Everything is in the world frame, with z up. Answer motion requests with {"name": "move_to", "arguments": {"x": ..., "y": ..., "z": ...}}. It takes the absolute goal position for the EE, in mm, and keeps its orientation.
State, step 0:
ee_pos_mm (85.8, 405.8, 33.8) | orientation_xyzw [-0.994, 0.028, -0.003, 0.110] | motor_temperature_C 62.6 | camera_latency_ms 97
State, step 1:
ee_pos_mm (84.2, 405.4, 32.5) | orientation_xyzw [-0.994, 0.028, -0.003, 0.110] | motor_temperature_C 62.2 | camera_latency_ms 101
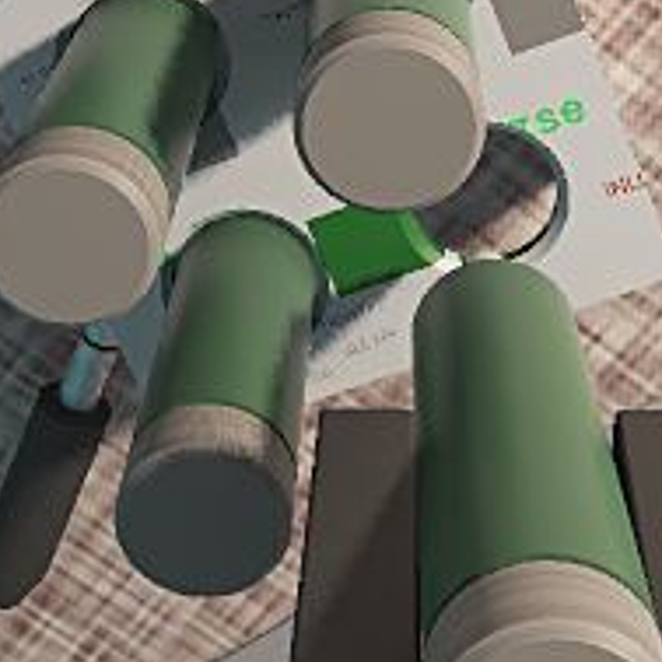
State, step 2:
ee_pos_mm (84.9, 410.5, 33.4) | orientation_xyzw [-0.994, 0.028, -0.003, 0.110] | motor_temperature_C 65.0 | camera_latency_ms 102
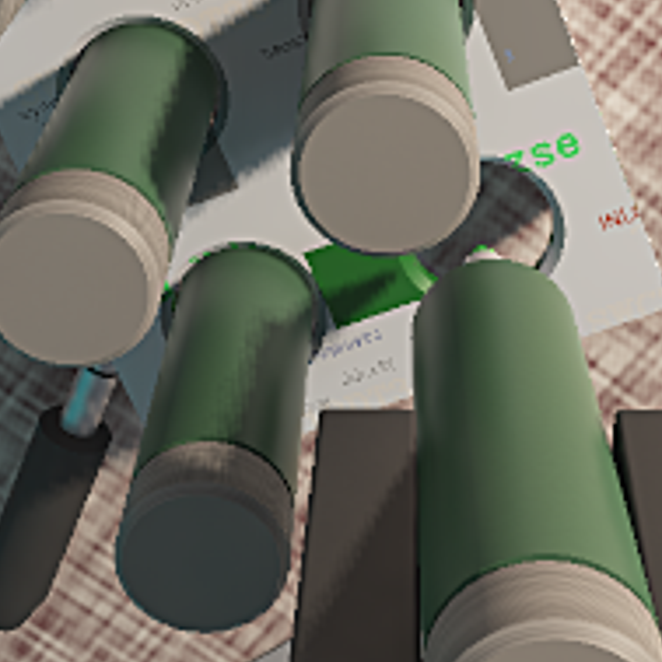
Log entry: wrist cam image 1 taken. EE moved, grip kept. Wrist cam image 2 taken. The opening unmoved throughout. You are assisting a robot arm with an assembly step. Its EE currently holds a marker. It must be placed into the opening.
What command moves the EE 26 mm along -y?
{"name": "move_to", "arguments": {"x": 84.9, "y": 384.5, "z": 33.4}}

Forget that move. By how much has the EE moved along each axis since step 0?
(-0.9, 4.7, -0.4)
